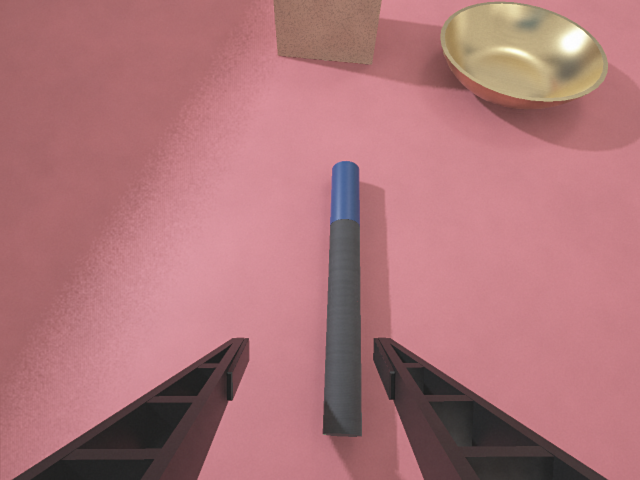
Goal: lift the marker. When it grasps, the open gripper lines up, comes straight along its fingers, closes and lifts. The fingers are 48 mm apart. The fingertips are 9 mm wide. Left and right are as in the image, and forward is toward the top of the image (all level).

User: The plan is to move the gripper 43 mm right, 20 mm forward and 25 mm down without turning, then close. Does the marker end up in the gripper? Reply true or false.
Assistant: false

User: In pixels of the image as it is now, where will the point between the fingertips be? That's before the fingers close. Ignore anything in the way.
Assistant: [402, 320]

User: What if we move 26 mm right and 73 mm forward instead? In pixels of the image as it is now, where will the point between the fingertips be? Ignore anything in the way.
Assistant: [367, 197]

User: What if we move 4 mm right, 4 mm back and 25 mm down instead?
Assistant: [320, 373]

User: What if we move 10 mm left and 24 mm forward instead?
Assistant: [288, 292]

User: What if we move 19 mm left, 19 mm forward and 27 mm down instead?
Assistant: [271, 323]

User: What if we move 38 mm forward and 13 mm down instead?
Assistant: [312, 274]

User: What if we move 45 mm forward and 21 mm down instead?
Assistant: [312, 269]

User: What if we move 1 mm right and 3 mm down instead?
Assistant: [314, 351]

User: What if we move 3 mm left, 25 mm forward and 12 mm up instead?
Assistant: [304, 278]
